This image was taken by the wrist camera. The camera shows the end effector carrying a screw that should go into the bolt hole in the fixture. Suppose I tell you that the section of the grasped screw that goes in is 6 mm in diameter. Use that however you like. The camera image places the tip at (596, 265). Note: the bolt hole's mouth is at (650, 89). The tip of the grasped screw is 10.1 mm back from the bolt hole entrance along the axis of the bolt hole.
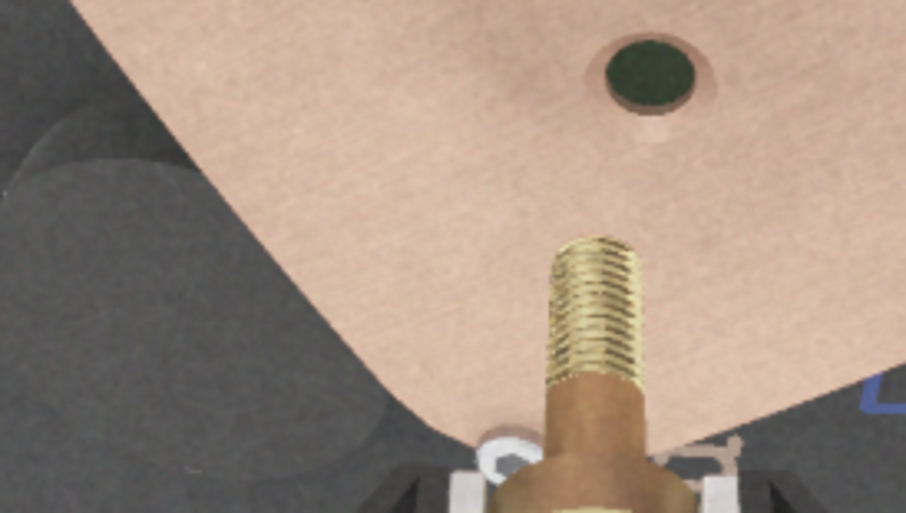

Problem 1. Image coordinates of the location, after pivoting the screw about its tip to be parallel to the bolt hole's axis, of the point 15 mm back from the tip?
(581, 433)

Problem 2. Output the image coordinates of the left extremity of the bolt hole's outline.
(603, 85)

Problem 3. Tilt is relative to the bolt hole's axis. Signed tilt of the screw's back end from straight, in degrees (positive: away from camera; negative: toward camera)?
+3°

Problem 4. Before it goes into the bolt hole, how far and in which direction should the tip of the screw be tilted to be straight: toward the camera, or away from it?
3° away from the camera

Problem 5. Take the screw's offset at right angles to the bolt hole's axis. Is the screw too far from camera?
Yes

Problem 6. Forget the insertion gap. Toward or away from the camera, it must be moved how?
Toward the camera

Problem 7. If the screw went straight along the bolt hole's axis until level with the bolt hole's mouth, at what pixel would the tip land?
(604, 172)

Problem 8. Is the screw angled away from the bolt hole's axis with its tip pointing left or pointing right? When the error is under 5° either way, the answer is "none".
none

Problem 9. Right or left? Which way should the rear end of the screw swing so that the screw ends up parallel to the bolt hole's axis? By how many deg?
Left, 3°

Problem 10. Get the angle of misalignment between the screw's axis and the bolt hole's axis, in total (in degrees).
4°
